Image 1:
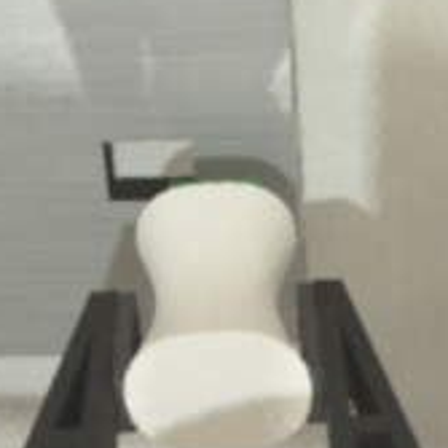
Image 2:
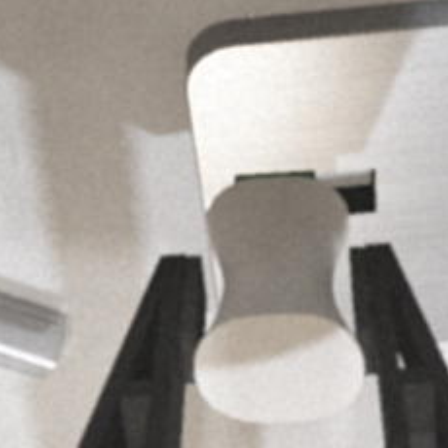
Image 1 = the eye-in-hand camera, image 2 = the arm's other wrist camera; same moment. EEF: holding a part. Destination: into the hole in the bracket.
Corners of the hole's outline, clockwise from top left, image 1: (102, 142), (191, 140), (196, 199), (108, 201)
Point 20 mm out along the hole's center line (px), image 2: (354, 302)
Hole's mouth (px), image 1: (149, 171)
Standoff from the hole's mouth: 0.3 cm
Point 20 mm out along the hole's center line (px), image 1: (130, 258)
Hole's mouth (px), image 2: (336, 194)
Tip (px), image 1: (215, 205)

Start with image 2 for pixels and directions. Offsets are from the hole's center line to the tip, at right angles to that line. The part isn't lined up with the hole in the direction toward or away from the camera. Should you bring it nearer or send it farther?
Farther

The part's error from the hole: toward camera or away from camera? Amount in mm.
Toward camera, 4 mm.

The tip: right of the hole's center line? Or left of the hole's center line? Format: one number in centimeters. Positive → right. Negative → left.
-0.9
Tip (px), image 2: (277, 195)

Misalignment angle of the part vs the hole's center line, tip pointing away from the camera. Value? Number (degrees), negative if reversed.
6.5

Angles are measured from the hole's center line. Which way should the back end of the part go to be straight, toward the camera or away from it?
Away from the camera, by 6.5°.
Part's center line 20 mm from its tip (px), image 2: (278, 294)
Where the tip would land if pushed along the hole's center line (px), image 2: (275, 182)
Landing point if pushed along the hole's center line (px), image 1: (217, 194)
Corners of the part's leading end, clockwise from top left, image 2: (236, 174), (313, 169), (317, 215), (241, 219)

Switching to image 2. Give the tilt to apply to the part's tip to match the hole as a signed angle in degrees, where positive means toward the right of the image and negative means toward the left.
-3.3°
